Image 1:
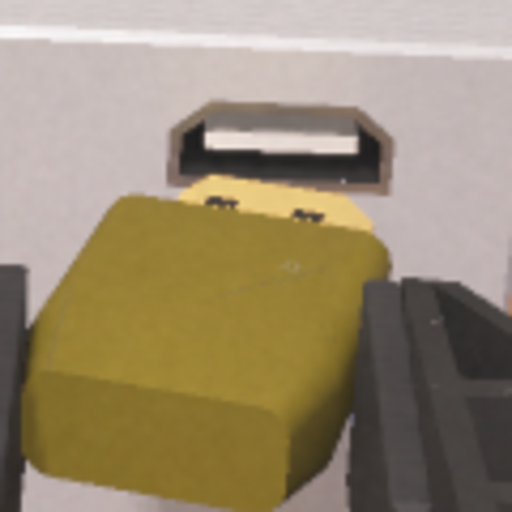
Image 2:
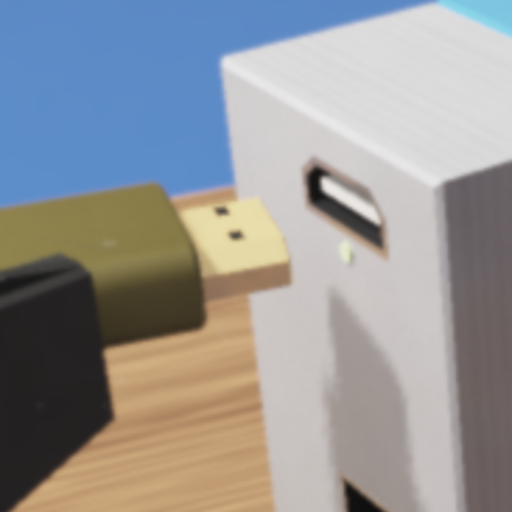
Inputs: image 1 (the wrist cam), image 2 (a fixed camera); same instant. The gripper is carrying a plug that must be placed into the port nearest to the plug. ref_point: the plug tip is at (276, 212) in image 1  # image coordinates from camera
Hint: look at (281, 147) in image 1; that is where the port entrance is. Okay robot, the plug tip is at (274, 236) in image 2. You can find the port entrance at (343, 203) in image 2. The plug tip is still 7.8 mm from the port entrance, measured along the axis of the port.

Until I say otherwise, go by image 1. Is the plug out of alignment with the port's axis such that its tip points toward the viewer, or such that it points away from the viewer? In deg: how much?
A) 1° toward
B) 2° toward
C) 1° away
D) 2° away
D
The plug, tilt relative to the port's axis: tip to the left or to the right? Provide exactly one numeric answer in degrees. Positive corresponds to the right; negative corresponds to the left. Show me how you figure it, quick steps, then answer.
Tip at (276, 212)
30 mm back along its center line: (165, 418)
If it were straight, that would be at (290, 436)
The difference has a component of 123.3 px to the left
At about 16.49 px/mm, that's 123.3 / 16.49 = 7.5 mm
Its back end leans asin(7.5 / 30) = 14° that way, so its tip points to the right
Final answer: 14
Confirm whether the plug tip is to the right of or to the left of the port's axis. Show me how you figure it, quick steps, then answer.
Tip at (276, 212), port at (281, 147)
Gap along the axis ≈ 7.8 mm
Pushed straight in, it lands at (273, 164)
Its miss has a component of 8.2 px to the left
Scale that way ≈ 13.61 px/mm
Offset = 8.2 / 13.61 = 0.6 mm
Final answer: left
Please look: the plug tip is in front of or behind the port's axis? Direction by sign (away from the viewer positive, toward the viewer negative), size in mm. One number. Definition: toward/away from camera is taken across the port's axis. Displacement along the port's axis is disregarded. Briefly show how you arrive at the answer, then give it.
Image 1: tip at (276, 212), port at (281, 147)
Image 2: tip at (274, 236), port at (343, 203)
Let g be the gap along the axis, d the offset away from image 1's camera, and s the offset to the right in image 1
s ≈ -0.6 mm
In image 1 it looks 4.6 mm out along the axis: 0.43 g + 0.9 d = 4.6
In image 2 it looks 7.5 mm out along the axis: 0.9 g + 0.15 d - 0.41 s = 7.5
Solving: g = 7.8 mm, d = 1.4 mm
Final answer: 1.4
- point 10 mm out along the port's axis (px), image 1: (285, 208)
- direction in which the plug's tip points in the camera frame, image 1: [0.26, -0.43, 0.86]
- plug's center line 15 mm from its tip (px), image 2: (120, 264)
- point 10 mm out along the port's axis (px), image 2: (254, 231)
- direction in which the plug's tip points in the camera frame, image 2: [0.91, -0.19, 0.37]
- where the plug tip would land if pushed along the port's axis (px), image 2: (342, 214)
